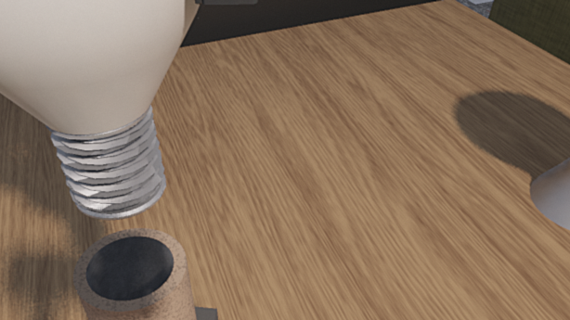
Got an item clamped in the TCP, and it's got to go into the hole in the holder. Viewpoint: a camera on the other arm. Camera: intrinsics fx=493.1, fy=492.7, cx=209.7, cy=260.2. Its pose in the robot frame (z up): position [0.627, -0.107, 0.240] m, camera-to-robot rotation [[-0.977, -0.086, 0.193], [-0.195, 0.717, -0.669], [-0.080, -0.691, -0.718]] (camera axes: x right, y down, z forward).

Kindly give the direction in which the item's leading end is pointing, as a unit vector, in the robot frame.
[0.00, 0.00, -1.00]
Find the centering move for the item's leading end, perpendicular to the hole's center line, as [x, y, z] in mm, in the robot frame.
[0.3, 5.9, 0.0]
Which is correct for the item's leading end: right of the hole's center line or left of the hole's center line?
Right
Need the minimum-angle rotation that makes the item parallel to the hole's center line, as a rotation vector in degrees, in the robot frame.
[0, 0, 0]
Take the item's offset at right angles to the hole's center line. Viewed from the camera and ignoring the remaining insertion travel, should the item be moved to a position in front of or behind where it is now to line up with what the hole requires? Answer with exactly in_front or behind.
in_front
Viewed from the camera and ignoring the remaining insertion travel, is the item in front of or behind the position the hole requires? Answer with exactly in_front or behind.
behind
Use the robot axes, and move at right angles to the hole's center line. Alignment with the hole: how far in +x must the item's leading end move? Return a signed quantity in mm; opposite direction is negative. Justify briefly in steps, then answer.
Move right ≈ -3.0 mm, along [-0.88, -0.47, 0.00]
Move away from the camera ≈ -5.1 mm, along [0.47, -0.88, 0.00]
x: -3.0 × -0.88 + -5.1 × 0.47 = 0.2 mm
Final answer: +0.2
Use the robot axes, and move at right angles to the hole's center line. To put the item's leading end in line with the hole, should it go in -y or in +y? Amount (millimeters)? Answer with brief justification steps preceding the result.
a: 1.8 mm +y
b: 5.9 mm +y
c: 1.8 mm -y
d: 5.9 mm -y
Move right ≈ -3.0 mm, along [-0.88, -0.47, 0.00]
Move away from the camera ≈ -5.1 mm, along [0.47, -0.88, 0.00]
y: -3.0 × -0.47 + -5.1 × -0.88 = 5.9 mm
Final answer: b
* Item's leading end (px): [120, 191]
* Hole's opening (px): [130, 266]
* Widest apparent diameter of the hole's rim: 90 px
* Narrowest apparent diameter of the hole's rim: 62 px
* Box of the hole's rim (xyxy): [85, 236, 173, 300]
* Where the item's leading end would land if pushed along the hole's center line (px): [136, 252]
